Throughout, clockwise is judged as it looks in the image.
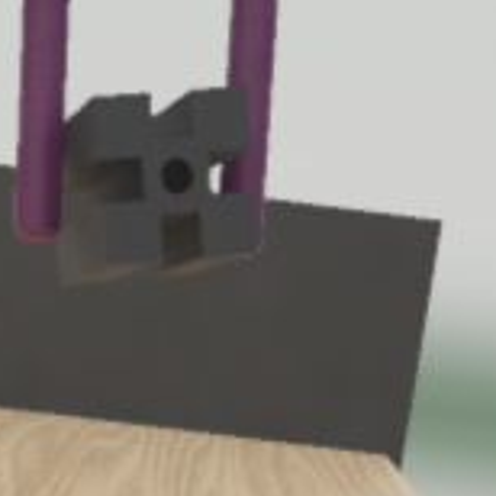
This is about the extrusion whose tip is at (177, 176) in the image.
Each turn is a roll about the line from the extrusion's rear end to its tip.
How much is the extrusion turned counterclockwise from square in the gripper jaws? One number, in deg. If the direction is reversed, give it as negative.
8.5
